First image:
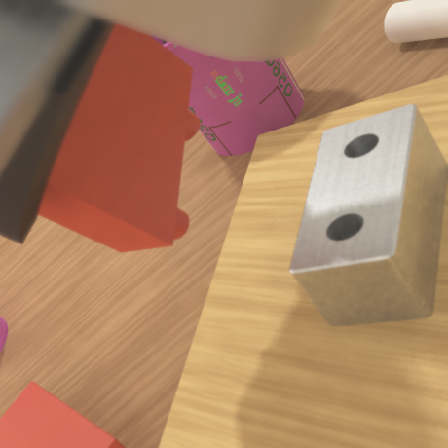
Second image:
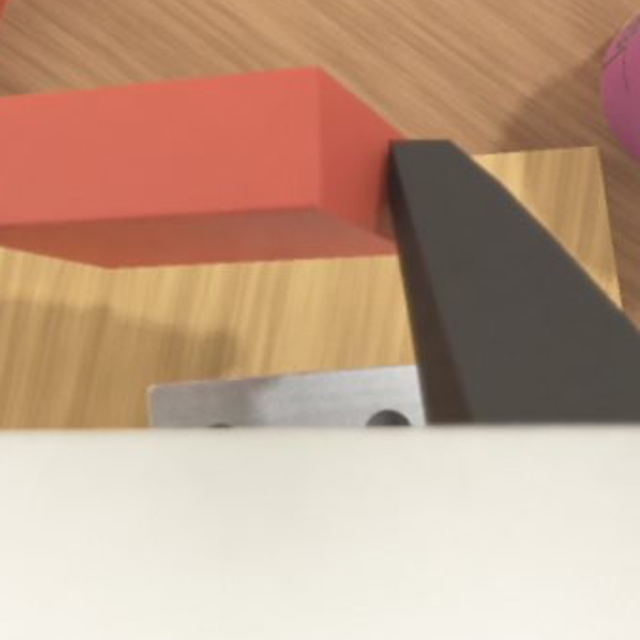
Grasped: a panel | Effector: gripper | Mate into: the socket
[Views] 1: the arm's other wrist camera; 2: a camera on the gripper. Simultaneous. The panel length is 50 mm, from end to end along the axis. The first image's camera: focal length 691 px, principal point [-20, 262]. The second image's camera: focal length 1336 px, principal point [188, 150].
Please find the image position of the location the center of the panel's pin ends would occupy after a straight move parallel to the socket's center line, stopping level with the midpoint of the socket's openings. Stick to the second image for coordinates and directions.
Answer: [267, 234]
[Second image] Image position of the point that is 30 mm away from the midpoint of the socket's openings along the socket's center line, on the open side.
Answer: [335, 445]
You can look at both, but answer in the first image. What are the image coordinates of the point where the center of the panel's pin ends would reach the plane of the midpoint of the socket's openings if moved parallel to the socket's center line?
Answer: [219, 223]
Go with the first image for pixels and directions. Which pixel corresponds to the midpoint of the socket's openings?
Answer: [353, 184]
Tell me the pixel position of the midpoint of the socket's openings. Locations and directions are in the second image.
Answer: [305, 442]
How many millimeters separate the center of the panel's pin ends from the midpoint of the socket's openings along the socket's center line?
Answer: 15.1 mm
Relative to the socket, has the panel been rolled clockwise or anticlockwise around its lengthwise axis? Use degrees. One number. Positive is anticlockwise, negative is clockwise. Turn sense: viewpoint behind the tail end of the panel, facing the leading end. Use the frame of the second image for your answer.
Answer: -4
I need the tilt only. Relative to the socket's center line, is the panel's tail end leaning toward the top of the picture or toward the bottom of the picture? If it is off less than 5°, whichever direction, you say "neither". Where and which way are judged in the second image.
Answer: neither
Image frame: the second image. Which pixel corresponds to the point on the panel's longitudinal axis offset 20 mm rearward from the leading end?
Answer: [224, 196]
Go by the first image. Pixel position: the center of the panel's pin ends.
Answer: [183, 176]
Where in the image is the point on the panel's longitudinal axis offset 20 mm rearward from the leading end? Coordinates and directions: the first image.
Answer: [122, 139]
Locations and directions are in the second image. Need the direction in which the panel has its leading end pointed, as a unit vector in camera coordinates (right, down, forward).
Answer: [0.36, 0.17, 0.92]
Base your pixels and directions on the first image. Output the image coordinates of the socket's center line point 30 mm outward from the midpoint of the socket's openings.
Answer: [279, 68]
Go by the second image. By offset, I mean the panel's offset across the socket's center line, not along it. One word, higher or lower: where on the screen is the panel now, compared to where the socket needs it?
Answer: higher
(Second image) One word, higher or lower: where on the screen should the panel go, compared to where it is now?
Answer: lower
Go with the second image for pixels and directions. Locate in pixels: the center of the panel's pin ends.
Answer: [277, 217]
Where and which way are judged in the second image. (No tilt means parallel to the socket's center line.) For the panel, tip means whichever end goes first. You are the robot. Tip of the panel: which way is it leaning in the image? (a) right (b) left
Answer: a
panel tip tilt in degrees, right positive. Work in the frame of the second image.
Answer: 23
